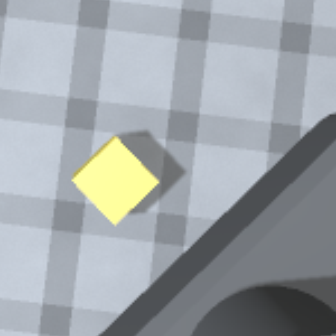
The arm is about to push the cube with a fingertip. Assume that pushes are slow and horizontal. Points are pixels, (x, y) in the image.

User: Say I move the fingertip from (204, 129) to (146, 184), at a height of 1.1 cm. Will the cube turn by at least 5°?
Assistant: Yes.
